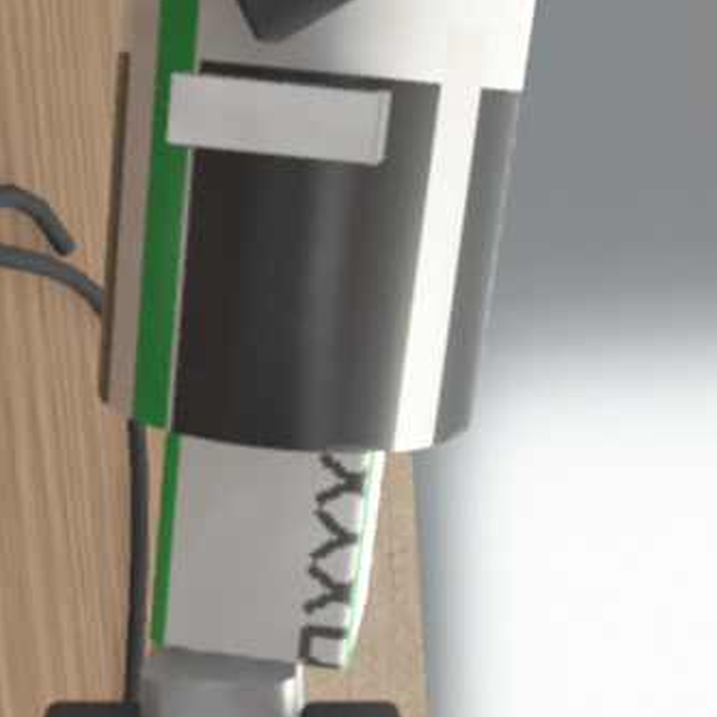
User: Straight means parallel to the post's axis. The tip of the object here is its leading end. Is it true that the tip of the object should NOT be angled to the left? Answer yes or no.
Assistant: yes
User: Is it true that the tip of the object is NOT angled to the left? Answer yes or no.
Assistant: no
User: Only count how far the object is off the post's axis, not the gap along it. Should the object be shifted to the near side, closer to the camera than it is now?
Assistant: Yes
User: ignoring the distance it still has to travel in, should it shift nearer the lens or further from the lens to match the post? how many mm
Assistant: nearer the lens, 5.2 mm
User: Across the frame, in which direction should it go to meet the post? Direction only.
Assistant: left
